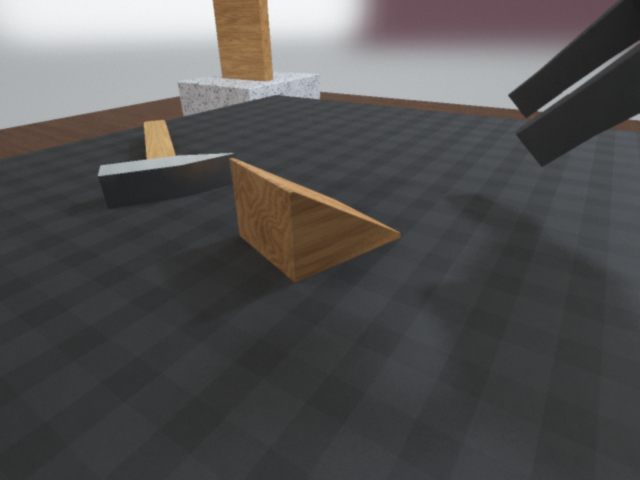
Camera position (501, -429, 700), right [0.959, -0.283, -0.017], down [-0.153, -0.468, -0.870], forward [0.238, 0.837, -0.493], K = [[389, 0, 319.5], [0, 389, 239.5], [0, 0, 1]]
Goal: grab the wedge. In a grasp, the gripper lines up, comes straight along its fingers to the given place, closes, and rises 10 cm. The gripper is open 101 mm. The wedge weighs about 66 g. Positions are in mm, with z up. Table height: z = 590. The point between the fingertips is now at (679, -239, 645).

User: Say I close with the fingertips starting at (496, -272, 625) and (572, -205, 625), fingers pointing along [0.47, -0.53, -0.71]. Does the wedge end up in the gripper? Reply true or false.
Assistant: false
